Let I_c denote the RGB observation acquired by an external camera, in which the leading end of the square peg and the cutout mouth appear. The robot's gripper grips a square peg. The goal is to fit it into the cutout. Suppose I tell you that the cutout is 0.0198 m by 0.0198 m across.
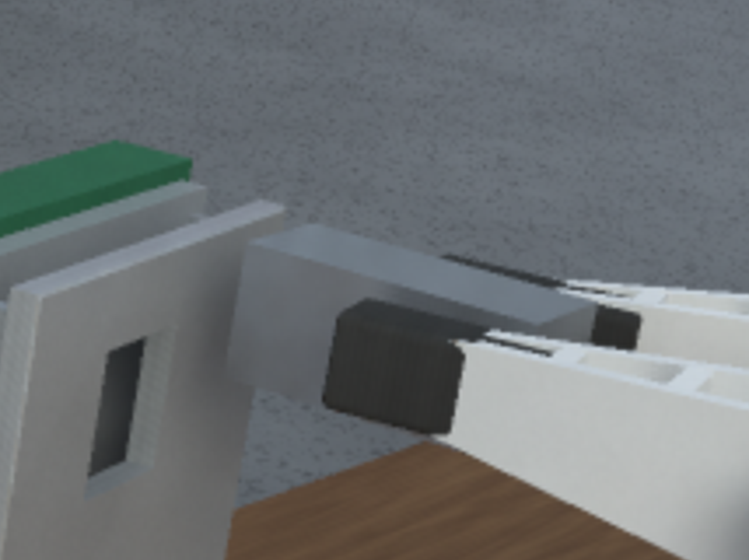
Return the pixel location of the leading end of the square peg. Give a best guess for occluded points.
x=268, y=299

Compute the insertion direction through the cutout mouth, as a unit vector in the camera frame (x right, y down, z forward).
[-0.81, -0.25, 0.52]

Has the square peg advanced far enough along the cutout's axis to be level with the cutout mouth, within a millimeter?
no

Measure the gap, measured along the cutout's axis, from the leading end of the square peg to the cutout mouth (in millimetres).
11 mm

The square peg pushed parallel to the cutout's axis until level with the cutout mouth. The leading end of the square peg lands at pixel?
x=186, y=277

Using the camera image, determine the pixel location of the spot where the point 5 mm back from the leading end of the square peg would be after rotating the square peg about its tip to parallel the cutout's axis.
x=305, y=309

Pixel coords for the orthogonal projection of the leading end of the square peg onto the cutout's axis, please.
x=212, y=436

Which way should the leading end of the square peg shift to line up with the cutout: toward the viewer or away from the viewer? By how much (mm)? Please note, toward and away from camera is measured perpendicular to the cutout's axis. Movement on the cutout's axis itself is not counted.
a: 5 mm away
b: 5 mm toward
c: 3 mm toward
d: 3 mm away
b

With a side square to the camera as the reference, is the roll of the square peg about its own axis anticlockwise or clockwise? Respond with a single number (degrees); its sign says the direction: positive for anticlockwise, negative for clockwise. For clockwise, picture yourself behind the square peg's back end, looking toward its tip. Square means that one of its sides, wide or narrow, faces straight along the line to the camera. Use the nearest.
16

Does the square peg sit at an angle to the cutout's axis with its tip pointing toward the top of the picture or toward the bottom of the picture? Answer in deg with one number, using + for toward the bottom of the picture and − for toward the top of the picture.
-1
